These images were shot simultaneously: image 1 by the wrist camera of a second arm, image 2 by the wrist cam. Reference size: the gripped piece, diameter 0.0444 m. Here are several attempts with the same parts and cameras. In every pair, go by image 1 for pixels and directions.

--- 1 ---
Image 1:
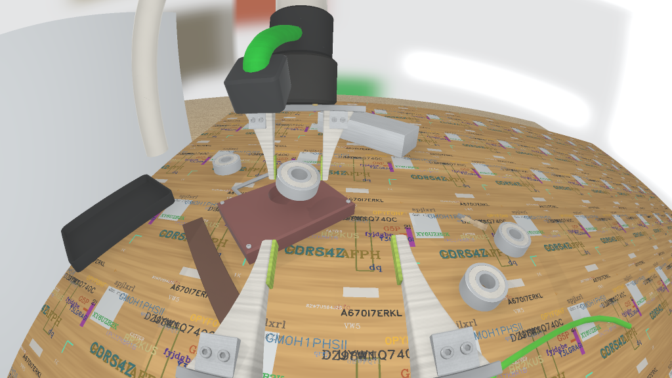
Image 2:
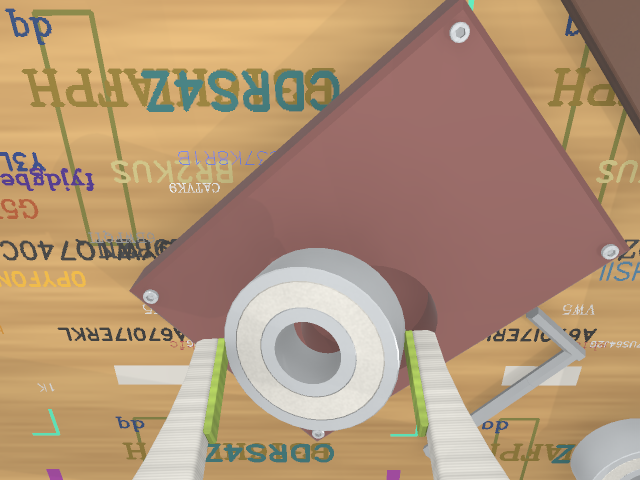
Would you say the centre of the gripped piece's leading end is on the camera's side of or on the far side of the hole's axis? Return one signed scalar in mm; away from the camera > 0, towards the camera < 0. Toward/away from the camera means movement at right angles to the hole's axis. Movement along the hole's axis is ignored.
-19

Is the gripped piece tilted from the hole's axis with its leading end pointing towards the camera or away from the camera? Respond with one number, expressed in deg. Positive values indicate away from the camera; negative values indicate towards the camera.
13

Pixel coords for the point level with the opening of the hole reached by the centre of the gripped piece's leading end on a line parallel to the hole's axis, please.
(297, 201)

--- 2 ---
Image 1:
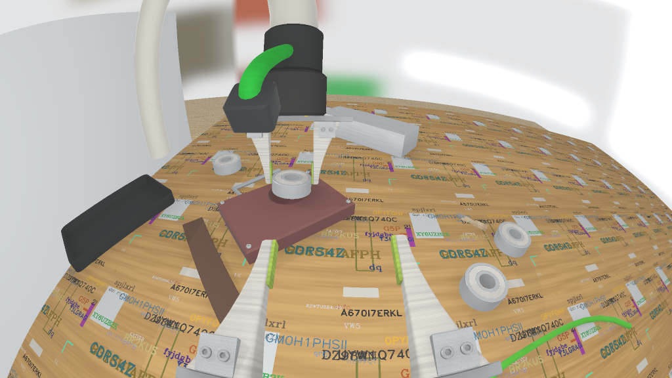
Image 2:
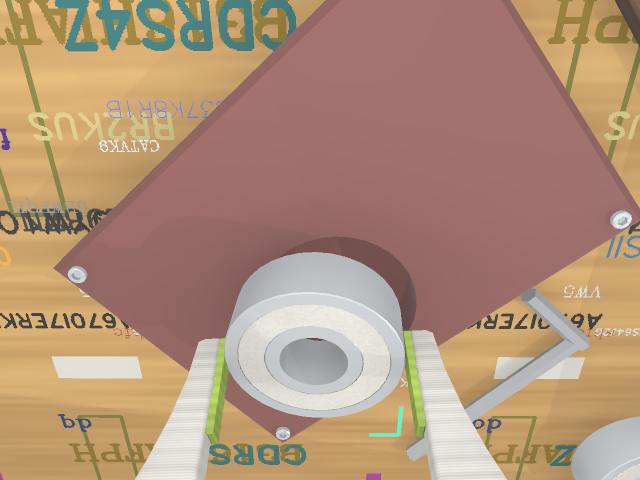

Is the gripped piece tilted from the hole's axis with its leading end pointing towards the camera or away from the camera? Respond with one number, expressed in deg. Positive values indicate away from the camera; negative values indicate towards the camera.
-6

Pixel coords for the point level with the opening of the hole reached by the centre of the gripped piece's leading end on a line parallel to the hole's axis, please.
(291, 192)

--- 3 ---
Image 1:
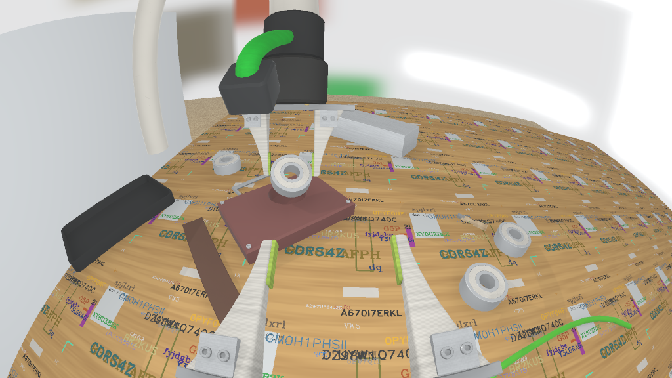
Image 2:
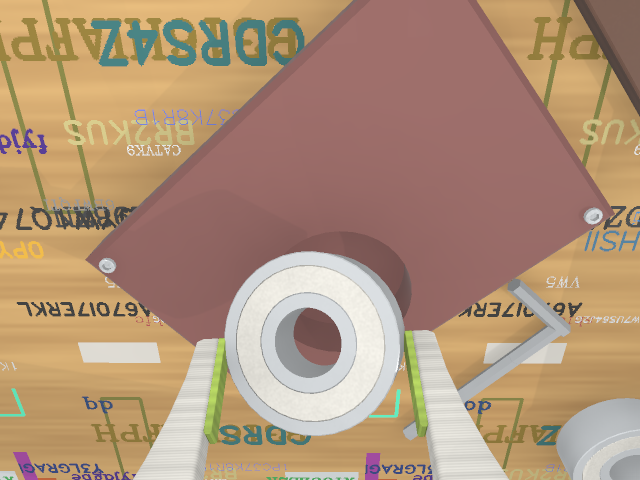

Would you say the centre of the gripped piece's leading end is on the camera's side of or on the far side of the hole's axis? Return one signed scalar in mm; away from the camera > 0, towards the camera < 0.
-2

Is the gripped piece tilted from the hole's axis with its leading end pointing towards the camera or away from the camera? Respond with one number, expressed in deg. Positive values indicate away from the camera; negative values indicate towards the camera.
33

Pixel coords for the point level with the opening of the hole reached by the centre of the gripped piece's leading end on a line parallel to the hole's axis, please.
(291, 193)

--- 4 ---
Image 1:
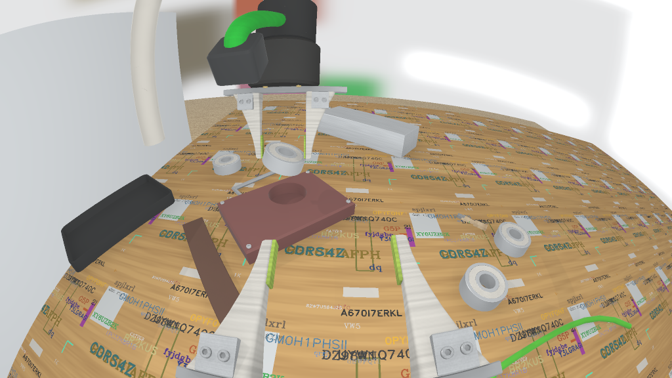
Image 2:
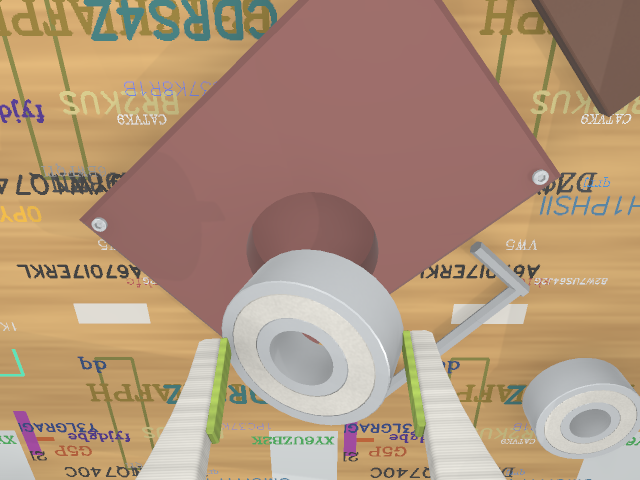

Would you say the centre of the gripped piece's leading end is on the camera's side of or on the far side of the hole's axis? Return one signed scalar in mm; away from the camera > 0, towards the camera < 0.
2

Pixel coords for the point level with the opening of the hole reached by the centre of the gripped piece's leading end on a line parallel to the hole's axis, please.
(284, 192)

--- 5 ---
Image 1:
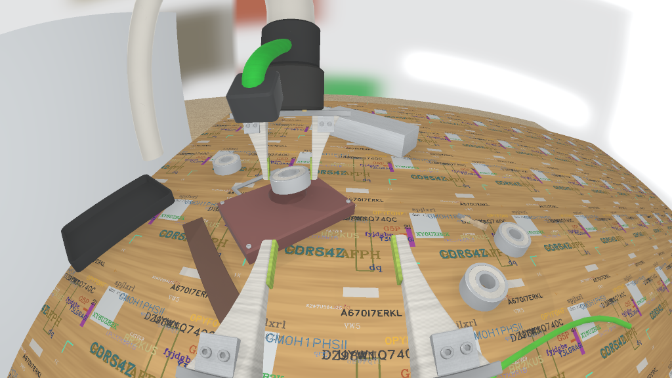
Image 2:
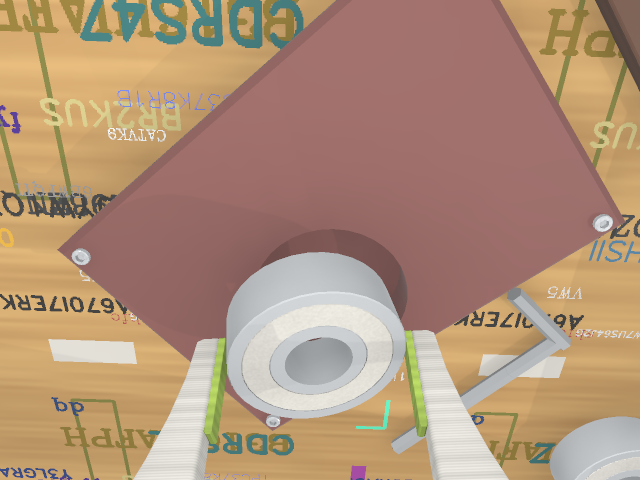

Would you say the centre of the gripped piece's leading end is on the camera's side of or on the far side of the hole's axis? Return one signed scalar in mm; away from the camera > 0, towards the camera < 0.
-1

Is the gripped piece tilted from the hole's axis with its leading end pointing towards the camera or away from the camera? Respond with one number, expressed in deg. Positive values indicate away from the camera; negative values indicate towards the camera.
-9

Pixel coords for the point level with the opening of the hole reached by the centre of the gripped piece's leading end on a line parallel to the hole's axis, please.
(292, 193)
